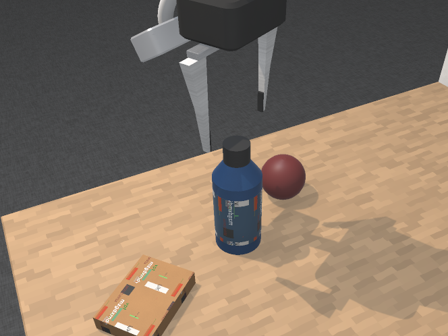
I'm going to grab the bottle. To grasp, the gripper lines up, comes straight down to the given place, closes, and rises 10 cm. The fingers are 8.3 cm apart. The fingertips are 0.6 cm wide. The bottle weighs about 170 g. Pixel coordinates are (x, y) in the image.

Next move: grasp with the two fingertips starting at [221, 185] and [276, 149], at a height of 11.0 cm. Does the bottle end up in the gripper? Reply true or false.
false
